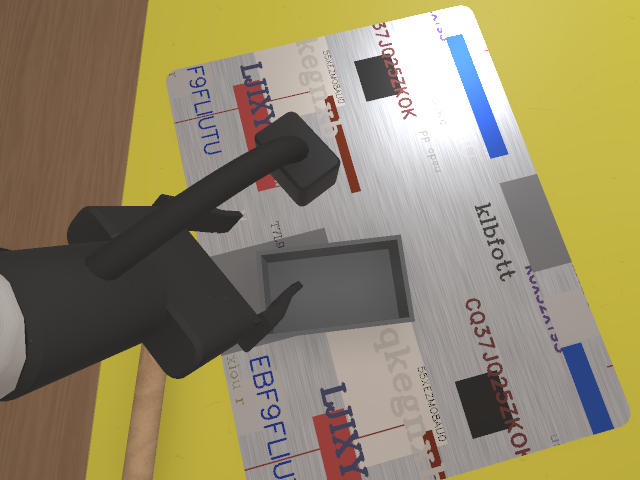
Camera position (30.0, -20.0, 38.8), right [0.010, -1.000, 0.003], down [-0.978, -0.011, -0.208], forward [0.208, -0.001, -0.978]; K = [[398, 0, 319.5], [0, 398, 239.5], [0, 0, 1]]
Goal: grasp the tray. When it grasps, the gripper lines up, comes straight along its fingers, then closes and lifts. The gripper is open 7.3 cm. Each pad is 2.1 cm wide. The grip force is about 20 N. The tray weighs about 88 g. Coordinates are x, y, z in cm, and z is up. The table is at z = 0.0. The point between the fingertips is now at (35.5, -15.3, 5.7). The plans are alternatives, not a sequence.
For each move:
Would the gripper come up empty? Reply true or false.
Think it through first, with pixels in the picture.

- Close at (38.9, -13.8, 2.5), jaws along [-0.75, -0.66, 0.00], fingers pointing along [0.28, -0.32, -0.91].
Open fingertips: (229, 197) and (277, 254)
Their height above the table: 2.5 cm
Way in: a finger hits the tray at (257, 267).
Answer: true

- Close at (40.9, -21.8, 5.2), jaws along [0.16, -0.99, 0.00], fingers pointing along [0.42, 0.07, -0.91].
Open fingertips: (299, 204) and (380, 192)
Their height above the table: 5.2 cm
Way in: clear.
Between the pads: nothing. They close 2.5 cm to the side of it.
Answer: true
